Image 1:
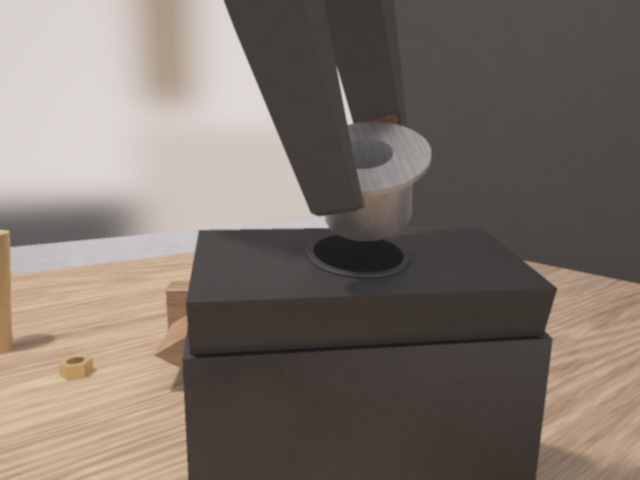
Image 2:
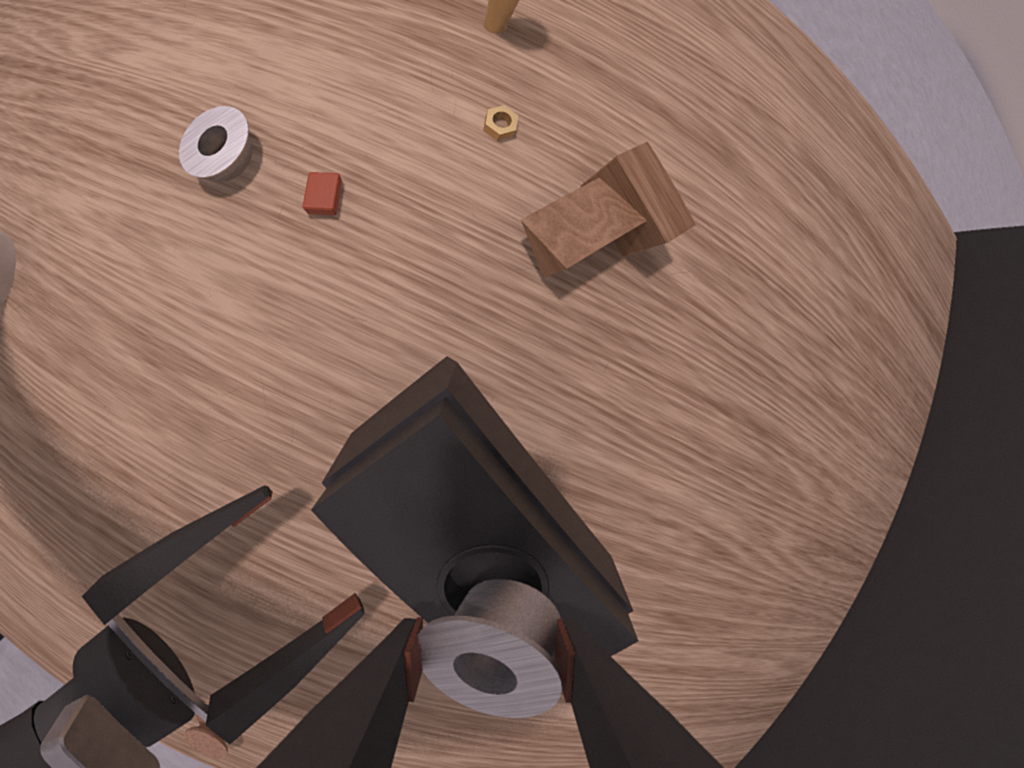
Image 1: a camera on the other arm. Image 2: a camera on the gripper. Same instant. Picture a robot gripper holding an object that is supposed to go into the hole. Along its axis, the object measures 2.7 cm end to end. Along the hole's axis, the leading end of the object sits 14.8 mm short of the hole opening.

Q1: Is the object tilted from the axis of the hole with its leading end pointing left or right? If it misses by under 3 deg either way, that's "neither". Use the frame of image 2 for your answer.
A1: Right
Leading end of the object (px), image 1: [367, 212]
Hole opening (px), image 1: [358, 251]
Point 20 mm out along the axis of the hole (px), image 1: [362, 204]
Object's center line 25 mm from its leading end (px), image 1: [365, 158]
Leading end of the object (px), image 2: [512, 617]
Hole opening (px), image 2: [492, 590]
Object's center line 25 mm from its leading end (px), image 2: [487, 669]
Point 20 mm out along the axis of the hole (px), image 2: [493, 628]
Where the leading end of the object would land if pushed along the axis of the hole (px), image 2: [510, 590]
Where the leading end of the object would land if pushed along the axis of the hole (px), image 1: [364, 246]
